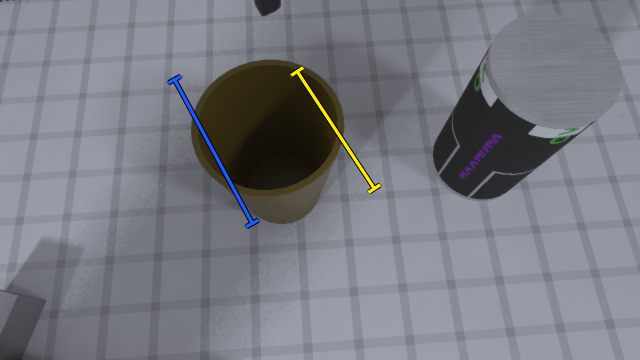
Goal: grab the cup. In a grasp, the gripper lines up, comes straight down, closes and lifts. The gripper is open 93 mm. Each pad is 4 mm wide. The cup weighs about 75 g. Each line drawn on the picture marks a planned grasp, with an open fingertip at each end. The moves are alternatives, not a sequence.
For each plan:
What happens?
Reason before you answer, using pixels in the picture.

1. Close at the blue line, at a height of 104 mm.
Open fingertips: [174, 79] and [252, 223]
Way in: clear.
Between the pads: nothing. They close 3 mm short of it.
Answer: The fingers miss it, and close on air.

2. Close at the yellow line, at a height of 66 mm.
Open fingertips: [297, 71] and [374, 188]
Way in: clear.
The fingers overlap it by 34 mm from their tips.
They meet a corner or a slope.
That's too steep for friction to hold.
Answer: It slips out as the fingers close.
